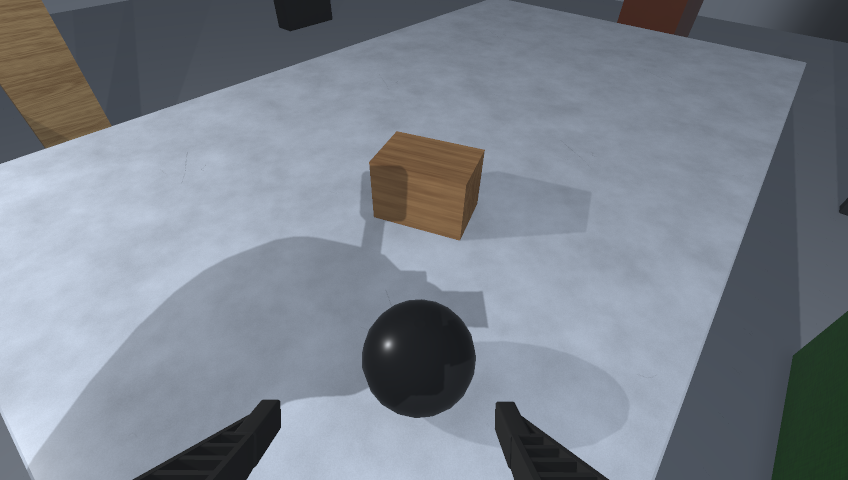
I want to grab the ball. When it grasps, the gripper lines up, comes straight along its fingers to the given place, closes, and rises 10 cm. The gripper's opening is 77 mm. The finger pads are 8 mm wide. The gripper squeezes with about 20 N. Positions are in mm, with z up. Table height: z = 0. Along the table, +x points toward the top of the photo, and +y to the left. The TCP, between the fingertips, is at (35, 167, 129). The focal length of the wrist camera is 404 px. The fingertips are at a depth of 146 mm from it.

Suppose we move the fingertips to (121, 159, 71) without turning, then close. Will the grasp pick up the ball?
No.
